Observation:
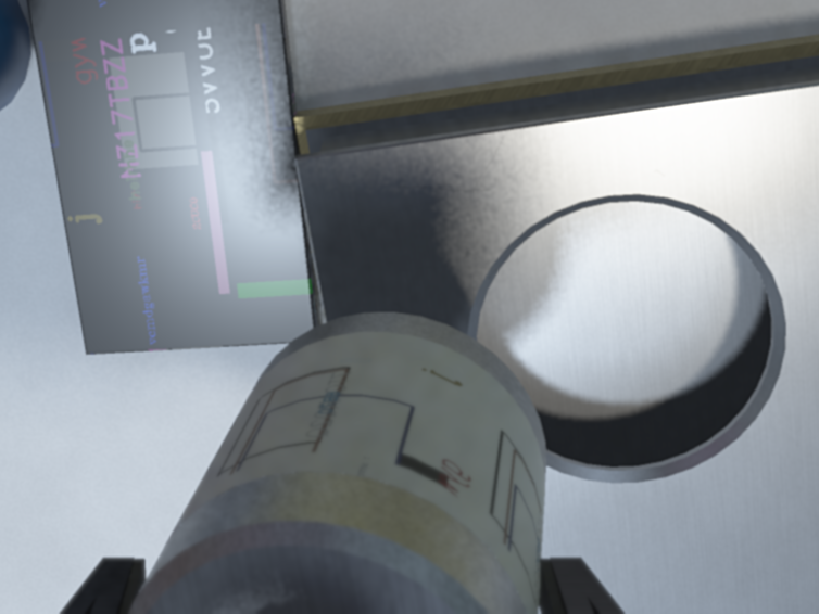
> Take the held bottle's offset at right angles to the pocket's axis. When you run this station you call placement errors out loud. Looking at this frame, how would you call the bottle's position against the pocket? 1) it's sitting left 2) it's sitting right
1
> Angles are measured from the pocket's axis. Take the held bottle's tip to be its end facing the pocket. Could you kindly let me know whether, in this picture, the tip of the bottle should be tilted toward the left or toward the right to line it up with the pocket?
The tip should be tilted toward the left.
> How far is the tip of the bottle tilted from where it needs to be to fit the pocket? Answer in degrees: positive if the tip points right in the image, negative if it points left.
+6°
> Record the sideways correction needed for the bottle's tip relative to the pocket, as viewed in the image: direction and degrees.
Left, 6°
